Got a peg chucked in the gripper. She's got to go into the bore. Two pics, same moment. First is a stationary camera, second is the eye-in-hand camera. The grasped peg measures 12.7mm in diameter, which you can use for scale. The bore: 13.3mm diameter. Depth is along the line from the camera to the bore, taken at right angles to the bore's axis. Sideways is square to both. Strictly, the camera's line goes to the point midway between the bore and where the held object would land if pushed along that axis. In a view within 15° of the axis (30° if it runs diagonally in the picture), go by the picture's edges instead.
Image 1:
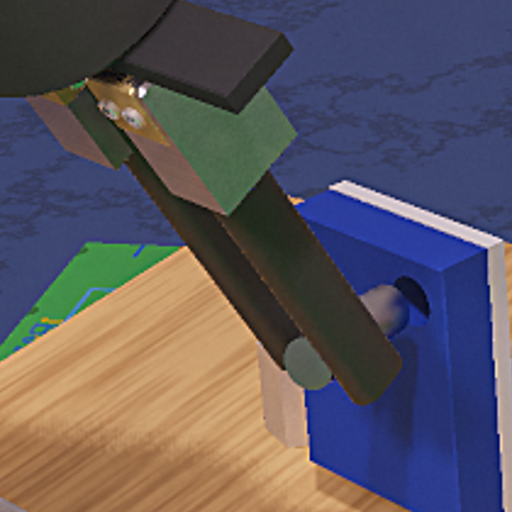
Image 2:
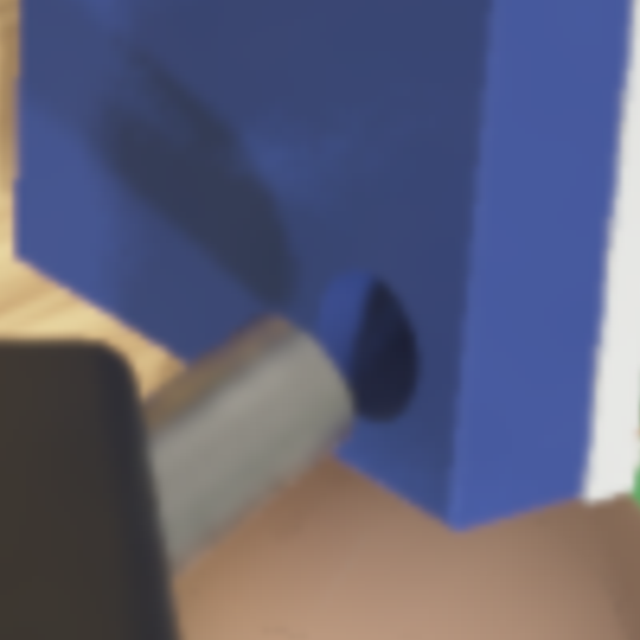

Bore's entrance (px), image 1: (411, 301)
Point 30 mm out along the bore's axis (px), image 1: (319, 345)
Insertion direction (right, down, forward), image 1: [0.73, -0.26, 0.63]
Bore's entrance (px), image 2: (366, 346)
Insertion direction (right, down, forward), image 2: [0.86, -0.08, 0.51]
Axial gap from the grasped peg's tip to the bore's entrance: 9 mm
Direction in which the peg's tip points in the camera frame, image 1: [0.45, -0.20, 0.87]
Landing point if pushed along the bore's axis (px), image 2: (377, 362)
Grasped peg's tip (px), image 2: (296, 380)
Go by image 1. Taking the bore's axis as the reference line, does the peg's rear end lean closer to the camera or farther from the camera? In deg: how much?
21° closer
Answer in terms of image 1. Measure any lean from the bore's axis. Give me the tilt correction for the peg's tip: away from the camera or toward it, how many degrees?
Toward the camera, 21°
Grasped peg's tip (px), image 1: (386, 309)
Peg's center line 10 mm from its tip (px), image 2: (212, 446)
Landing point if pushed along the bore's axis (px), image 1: (413, 296)
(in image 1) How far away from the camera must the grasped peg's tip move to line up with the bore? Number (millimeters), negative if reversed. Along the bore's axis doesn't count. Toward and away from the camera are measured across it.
2
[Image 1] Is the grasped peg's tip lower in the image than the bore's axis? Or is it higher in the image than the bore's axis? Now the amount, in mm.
1 mm higher
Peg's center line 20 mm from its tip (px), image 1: (348, 336)
